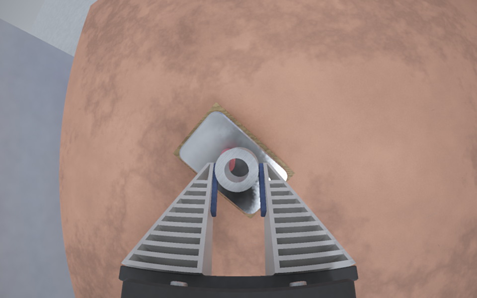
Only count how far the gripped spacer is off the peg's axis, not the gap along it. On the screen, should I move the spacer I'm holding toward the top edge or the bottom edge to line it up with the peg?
bottom
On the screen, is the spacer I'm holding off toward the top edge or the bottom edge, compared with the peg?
top
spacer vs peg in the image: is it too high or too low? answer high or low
high
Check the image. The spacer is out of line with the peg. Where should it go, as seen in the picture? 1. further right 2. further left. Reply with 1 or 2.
2
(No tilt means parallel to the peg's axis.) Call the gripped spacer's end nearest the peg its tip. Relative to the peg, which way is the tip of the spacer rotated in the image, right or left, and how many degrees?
Right, 5 degrees
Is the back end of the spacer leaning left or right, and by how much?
Left, 5°
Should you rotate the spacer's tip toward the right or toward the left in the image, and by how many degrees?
Toward the left, 5°
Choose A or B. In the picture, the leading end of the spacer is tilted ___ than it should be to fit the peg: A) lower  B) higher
A
